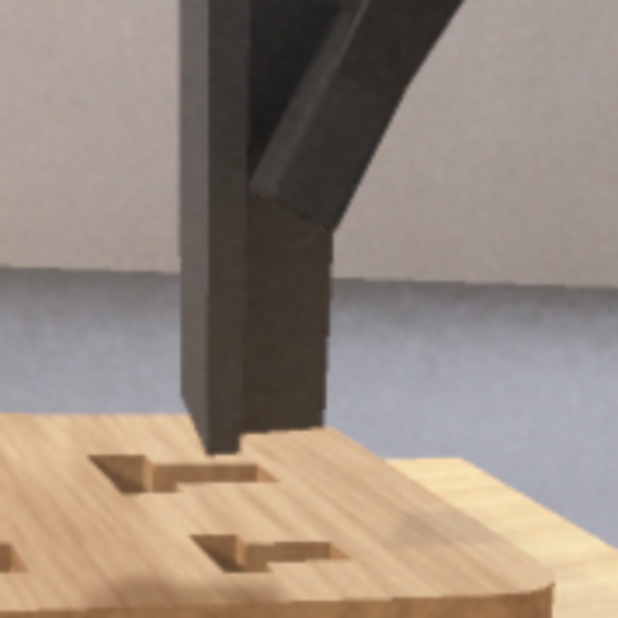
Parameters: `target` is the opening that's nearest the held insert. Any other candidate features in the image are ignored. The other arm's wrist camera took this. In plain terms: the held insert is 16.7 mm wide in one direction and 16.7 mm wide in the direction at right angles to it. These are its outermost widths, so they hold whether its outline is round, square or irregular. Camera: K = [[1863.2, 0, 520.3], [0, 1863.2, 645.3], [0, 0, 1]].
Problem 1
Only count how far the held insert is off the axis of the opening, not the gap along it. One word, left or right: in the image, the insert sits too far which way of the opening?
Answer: left
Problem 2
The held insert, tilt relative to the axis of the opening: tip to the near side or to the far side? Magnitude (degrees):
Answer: Far side, 18°
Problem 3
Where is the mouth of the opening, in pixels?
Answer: (274, 552)
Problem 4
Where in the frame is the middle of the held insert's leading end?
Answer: (255, 419)
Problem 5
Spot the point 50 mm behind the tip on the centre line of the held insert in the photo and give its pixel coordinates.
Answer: (264, 42)
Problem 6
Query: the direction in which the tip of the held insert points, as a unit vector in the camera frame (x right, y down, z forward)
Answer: [-0.10, 0.81, 0.58]
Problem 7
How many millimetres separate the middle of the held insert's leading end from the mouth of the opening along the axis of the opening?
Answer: 18 mm
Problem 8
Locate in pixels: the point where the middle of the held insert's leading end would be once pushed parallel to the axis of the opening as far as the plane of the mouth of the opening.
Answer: (249, 552)
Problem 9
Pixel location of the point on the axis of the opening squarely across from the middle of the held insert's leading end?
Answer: (281, 420)
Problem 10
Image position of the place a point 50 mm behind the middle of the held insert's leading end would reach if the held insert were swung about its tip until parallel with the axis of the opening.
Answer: (275, 21)
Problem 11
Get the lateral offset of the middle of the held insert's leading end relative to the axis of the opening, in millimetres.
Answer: 3 mm
